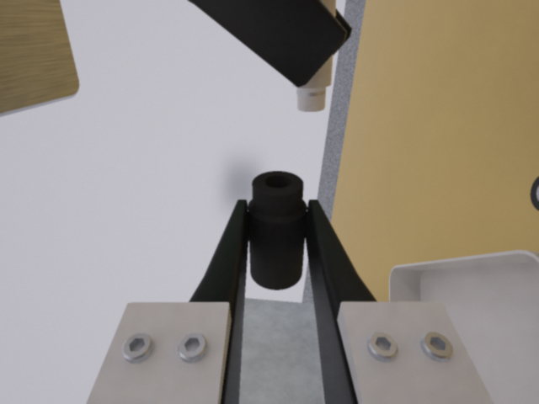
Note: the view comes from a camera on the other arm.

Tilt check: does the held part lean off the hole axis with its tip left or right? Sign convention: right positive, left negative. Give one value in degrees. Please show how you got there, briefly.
Tip at (310, 108)
10 mm back along its center line: (311, 68)
If it were straight, that would be at (313, 68)
The difference has a component of 1.6 px left
At about 3.98 px/mm, that's 1.6 / 3.98 = 0.4 mm
Its back end leans asin(0.4 / 10) = 2° that way, so its tip points right
Answer: 2
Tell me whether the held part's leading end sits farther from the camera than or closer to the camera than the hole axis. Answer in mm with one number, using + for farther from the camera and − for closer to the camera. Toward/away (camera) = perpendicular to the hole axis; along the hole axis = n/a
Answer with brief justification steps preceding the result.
Tip at (310, 108), hole at (277, 181)
Gap along the axis ≈ 19.8 mm
Pushed straight in, it lands at (306, 174)
Its miss has a component of 8.1 px farther from the camera
Scale that way ≈ 1.55 px/mm
Offset = 8.1 / 1.55 = 5.2 mm
Answer: 5.2
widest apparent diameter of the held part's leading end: 29 px
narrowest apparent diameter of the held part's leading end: 7 px
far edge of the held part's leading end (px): (310, 104)
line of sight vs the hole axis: 62°
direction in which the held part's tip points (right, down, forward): [0.04, 0.86, 0.51]
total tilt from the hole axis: 2°
